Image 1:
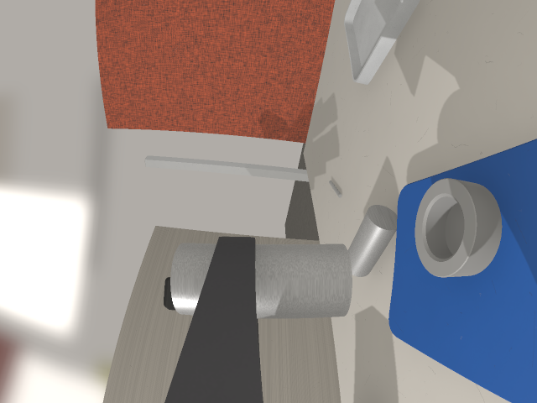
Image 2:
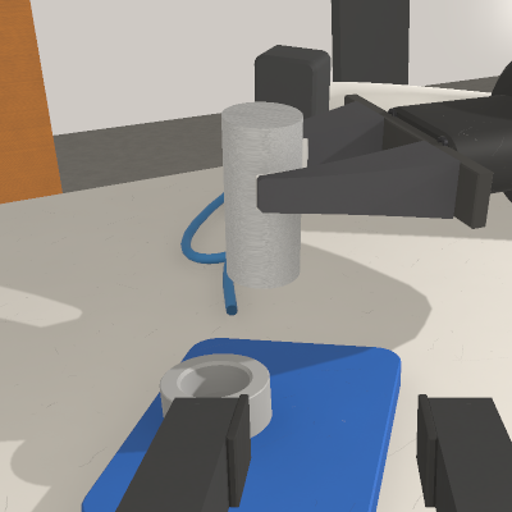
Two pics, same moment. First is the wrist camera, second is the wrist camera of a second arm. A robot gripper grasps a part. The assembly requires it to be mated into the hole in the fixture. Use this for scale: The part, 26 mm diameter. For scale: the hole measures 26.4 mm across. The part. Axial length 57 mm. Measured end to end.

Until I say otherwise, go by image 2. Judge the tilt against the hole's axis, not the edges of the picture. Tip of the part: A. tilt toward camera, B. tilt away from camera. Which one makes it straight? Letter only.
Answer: A
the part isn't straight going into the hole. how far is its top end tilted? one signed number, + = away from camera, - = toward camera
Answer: -7°
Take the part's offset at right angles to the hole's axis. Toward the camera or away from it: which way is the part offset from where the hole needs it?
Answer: Toward
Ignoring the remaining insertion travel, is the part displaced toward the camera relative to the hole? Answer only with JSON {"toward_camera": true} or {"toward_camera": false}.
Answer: {"toward_camera": true}
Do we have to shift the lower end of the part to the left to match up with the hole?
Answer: yes
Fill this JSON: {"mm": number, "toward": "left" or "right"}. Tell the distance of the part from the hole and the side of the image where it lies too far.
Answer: {"mm": 20.8, "toward": "right"}
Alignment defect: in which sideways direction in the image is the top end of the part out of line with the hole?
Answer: Right
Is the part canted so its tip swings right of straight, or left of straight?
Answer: Left
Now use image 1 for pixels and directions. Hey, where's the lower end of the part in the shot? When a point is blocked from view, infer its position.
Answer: (342, 280)
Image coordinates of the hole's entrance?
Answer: (441, 227)
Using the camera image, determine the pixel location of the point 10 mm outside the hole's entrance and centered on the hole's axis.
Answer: (423, 226)
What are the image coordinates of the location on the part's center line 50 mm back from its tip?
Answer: (200, 279)
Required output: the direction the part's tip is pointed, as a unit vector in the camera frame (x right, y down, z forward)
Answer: [1.00, 0.00, -0.02]
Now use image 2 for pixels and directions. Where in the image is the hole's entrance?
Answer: (214, 378)
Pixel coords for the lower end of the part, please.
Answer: (263, 270)
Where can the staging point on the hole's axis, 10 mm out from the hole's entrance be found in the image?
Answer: (212, 355)
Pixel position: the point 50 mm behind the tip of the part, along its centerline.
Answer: (262, 134)
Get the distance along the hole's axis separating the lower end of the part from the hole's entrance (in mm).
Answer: 45.2 mm
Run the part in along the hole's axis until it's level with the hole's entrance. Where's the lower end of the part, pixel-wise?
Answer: (270, 380)
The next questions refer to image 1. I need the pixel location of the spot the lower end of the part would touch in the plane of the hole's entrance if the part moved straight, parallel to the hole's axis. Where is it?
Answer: (439, 278)
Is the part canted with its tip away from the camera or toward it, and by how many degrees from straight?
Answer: Tip toward the camera, 6°
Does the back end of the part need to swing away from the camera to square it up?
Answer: No
